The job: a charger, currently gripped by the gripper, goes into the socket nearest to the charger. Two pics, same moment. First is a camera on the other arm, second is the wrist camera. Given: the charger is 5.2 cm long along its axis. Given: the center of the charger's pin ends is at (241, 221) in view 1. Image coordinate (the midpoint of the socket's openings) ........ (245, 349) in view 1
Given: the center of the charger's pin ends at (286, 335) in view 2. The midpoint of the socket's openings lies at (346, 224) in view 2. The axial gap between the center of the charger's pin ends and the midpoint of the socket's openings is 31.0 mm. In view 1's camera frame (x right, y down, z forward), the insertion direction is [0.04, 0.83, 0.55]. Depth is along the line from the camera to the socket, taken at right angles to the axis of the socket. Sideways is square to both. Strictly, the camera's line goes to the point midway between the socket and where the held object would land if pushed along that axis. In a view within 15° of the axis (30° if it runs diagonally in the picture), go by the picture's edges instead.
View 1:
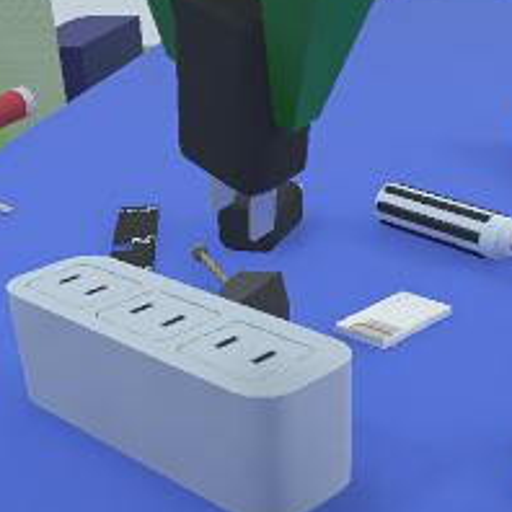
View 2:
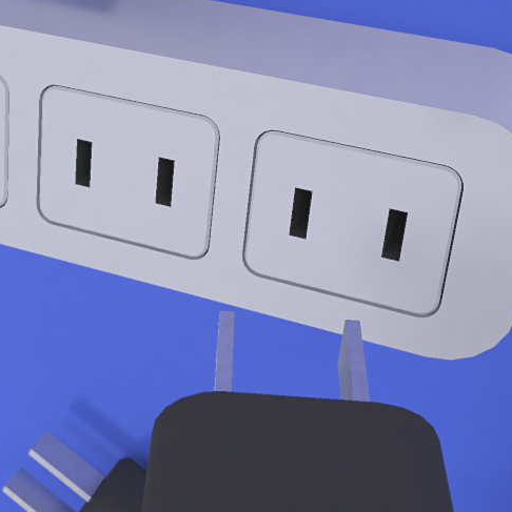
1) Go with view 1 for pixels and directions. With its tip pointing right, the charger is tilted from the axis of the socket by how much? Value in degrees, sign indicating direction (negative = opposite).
-4
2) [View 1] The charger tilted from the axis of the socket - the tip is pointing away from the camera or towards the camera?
Away
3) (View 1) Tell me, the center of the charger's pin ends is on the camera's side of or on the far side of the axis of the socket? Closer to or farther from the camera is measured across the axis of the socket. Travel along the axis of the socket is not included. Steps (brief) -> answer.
View 1: tip at (241, 221), socket at (245, 349)
View 2: tip at (286, 335), socket at (346, 224)
Let g be the gap along the axis, d the offset away from view 1's camera, and s the offset to the right in view 1
s ≈ 0.8 mm
In view 1 it looks 28.2 mm out along the axis: 0.9 g + 0.44 d = 28.2
In view 2 it looks -0.3 mm across the axis (right is positive): -0.89 d + 0.45 s = -0.3
Solving: g = 31.0 mm, d = 0.7 mm
Answer: Far side
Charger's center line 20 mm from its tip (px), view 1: (243, 141)
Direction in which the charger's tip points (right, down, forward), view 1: [-0.04, 0.59, 0.81]
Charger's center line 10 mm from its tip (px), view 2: (289, 411)
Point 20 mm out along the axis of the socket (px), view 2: (310, 294)
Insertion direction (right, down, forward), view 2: [0.34, -0.30, 0.89]
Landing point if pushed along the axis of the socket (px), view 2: (348, 216)
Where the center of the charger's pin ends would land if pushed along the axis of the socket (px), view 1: (248, 348)
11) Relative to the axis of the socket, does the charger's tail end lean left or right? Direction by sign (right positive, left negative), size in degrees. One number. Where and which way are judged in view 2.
+20
